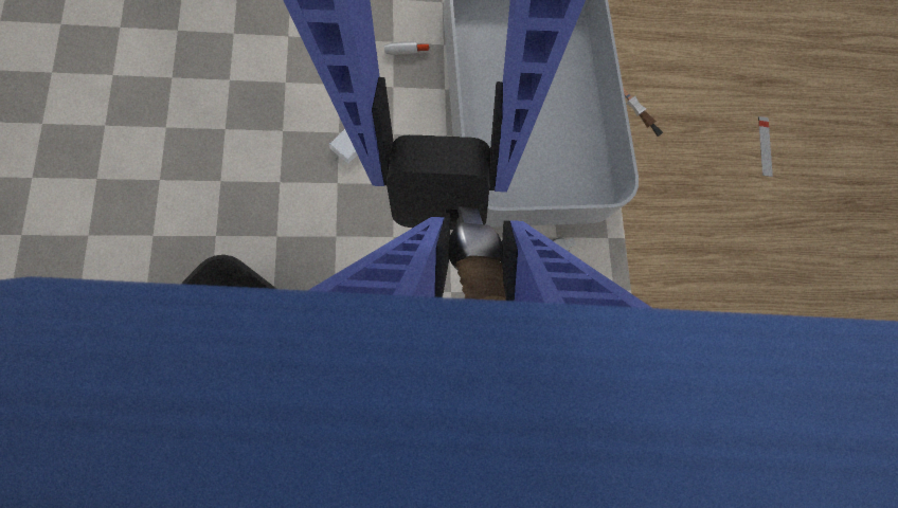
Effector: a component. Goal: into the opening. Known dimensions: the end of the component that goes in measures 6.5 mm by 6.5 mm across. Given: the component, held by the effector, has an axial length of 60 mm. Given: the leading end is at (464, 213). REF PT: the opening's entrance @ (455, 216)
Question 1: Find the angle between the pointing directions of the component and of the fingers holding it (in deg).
39.7 deg
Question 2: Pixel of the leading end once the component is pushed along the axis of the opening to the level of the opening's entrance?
(465, 198)
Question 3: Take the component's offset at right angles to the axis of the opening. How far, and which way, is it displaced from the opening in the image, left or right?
3 mm right
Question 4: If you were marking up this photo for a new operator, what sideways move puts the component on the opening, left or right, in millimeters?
Left, 3 mm
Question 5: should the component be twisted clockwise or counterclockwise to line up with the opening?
counterclockwise
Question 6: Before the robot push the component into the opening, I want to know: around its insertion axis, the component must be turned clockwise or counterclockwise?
Counterclockwise
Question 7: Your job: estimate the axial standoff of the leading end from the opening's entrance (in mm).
6 mm
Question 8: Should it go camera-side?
No.
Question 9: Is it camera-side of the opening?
Yes.
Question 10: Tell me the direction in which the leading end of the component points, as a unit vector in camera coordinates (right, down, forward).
[-0.21, -0.78, 0.59]
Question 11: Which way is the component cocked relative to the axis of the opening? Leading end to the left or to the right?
Left
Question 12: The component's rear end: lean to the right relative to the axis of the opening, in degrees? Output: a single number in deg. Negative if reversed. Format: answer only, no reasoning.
+15.0
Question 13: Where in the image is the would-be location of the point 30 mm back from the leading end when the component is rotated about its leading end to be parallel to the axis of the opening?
(459, 298)
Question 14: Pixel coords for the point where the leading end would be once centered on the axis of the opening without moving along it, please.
(454, 231)
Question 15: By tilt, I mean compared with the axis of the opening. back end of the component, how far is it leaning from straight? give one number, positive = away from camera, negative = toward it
-4.9°
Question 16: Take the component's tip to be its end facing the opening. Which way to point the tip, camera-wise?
Toward the camera.
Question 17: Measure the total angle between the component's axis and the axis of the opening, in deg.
15.8 deg
